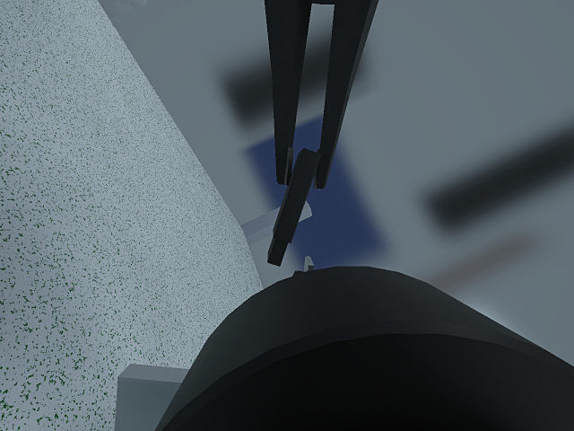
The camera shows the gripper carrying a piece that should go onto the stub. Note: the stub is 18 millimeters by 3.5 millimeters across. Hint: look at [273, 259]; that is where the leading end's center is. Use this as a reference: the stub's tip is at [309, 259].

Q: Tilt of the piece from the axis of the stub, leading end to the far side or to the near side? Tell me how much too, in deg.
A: 3° to the near side
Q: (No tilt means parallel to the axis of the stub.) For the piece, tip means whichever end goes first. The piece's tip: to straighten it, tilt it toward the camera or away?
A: Away, by 3°.
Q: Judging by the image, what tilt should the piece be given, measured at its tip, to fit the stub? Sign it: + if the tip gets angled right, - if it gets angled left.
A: 13°
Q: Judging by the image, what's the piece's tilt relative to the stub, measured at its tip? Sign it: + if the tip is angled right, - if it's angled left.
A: -13°
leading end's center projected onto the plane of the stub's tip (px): [273, 262]
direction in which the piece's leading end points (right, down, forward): [-0.32, 0.94, 0.09]
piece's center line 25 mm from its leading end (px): [286, 220]
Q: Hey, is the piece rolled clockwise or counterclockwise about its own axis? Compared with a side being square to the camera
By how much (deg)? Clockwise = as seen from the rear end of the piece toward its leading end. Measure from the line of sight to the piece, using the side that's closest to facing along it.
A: 6° counterclockwise
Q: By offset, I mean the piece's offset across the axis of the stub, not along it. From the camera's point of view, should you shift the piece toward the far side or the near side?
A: The far side
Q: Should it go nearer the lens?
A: No
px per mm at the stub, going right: 1.5
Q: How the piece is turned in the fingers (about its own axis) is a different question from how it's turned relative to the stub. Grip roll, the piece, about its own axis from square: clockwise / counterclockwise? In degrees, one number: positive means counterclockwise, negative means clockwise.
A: +18
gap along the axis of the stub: 2 mm
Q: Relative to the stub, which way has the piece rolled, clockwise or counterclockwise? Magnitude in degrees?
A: 1° counterclockwise
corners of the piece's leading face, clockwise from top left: [267, 252], [278, 256], [280, 266], [267, 262]
